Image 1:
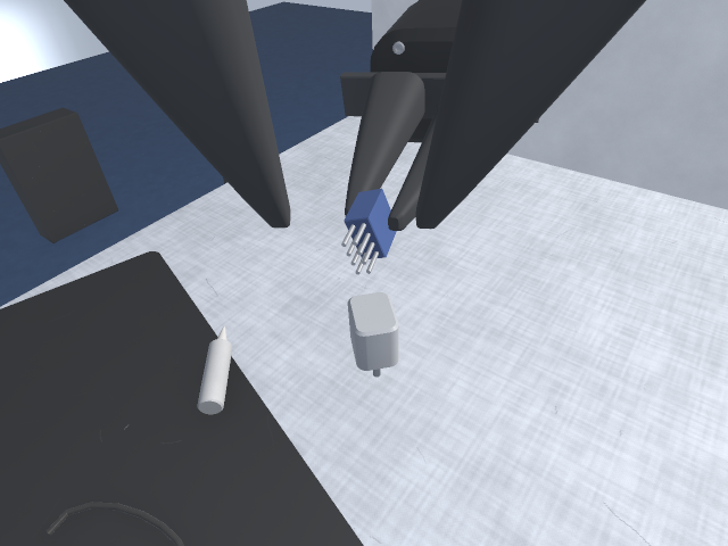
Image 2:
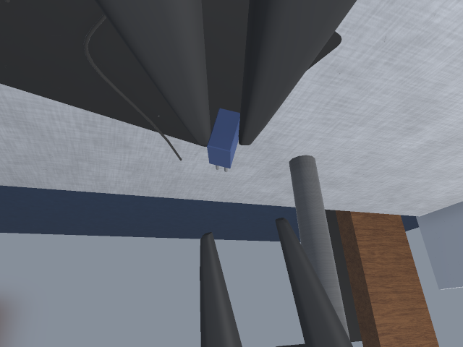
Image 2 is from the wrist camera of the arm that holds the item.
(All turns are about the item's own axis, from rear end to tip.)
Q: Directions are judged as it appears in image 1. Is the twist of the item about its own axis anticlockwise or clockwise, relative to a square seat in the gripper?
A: anticlockwise

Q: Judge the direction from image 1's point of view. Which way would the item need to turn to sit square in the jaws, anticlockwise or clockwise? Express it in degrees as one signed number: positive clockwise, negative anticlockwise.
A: 15
